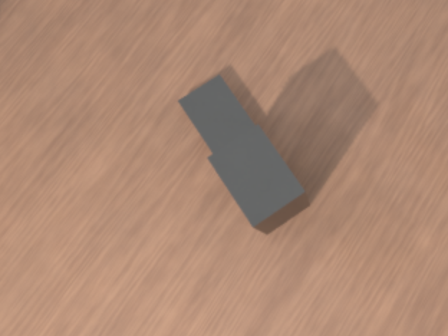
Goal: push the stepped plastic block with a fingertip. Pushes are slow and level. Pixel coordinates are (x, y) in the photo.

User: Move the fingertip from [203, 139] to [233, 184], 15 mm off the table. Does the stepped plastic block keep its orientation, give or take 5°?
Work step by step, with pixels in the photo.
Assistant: In the photo, it goes mostly down.
The center of mass is at [255, 172]. Projected to the push's height, it's at [258, 176].
The push's line passes left of the center of mass.
Pushing down, left of the center of mass, turns it counterclockwise.
Answer: No
